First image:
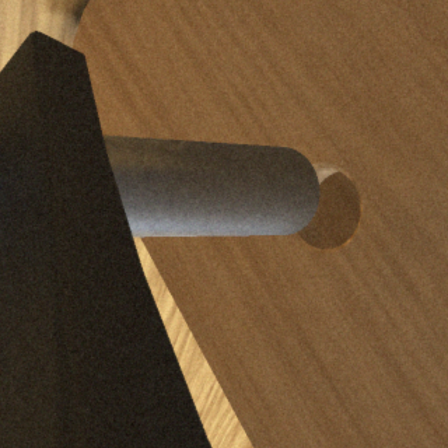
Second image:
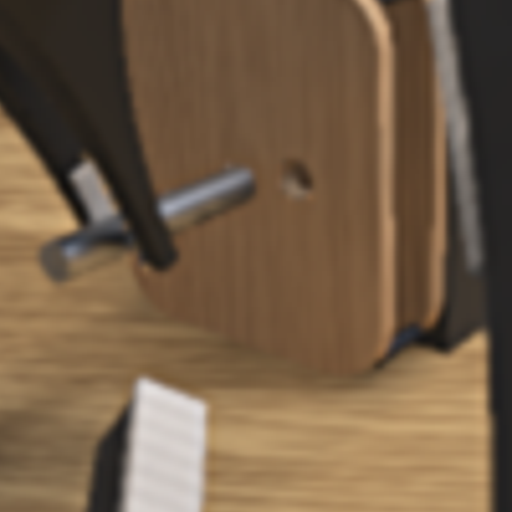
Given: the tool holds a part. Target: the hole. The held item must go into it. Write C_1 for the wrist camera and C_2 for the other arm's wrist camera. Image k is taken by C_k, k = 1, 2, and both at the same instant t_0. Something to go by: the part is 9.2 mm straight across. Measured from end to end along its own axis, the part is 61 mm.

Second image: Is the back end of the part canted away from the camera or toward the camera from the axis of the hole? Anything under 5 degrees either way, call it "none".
none

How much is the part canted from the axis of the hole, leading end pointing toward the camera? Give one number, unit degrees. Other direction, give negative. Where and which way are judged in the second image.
-3

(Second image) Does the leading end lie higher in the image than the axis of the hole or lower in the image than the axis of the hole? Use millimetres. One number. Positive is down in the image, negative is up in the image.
-4.6

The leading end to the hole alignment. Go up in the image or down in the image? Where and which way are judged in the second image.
down

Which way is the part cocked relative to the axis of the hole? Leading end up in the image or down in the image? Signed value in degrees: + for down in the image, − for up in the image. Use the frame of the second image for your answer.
1

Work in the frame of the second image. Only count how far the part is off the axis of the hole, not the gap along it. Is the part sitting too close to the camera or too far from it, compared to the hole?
Too far
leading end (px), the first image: [281, 190]
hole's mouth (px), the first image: [321, 208]
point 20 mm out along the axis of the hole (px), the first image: [206, 197]
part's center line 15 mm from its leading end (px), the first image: [183, 188]
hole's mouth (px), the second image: [295, 180]
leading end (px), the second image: [240, 184]
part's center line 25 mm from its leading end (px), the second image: [169, 214]
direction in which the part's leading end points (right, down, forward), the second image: [0.62, -0.25, 0.74]
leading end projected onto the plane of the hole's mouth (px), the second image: [279, 166]
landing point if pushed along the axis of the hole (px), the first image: [362, 199]

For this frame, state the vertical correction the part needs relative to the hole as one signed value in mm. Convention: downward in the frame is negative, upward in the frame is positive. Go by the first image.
-1.5 mm

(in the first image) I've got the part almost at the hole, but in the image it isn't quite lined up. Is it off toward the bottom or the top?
top
